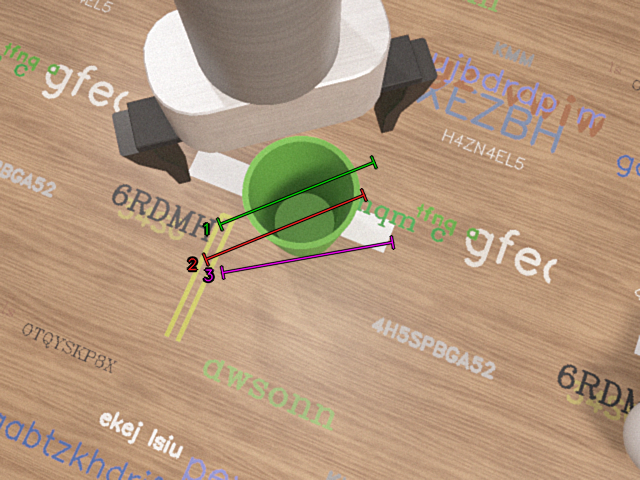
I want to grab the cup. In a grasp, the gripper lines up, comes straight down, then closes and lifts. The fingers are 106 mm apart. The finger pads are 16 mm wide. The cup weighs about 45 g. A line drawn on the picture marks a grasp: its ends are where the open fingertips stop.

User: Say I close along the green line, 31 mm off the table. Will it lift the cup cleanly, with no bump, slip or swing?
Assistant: Yes.

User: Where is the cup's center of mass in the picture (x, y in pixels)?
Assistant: (303, 209)
